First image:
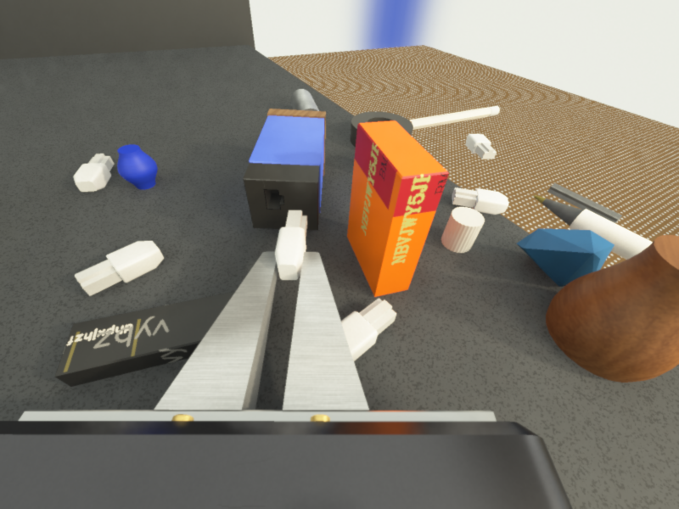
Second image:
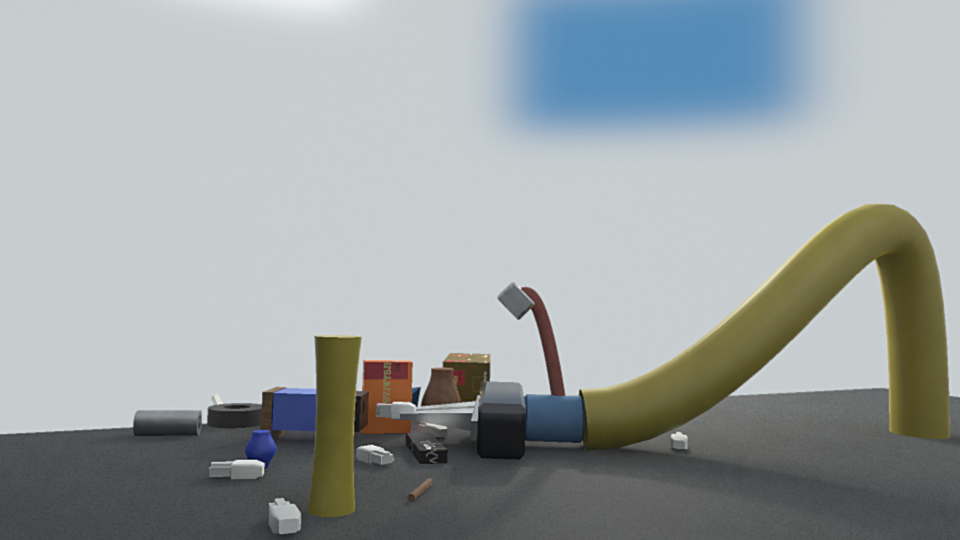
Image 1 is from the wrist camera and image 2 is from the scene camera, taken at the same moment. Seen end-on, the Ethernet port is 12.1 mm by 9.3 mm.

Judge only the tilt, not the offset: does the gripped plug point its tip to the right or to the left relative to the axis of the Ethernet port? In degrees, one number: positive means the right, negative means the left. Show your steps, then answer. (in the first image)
Tip at (296, 219)
30 mm back along its center line: (289, 261)
If it were straight, that would be at (289, 261)
The difference has a component of 0.0 px to the right
At about 2.25 px/mm, that's 0.0 / 2.25 = 0.0 mm
Its rear end leans asin(0.0 / 30) = 0° that way
=> 0
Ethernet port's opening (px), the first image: (272, 199)
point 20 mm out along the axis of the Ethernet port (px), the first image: (266, 224)
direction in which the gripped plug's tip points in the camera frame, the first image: [0.00, -0.72, 0.70]
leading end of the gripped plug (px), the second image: (376, 410)
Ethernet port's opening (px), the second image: (363, 407)
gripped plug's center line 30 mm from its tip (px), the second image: (407, 411)
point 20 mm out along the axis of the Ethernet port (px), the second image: (384, 407)
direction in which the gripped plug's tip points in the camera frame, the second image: [-1.00, -0.03, 0.04]
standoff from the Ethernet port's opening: 10.0 mm
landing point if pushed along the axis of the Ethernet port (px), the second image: (366, 409)
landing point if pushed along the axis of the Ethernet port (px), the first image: (298, 207)
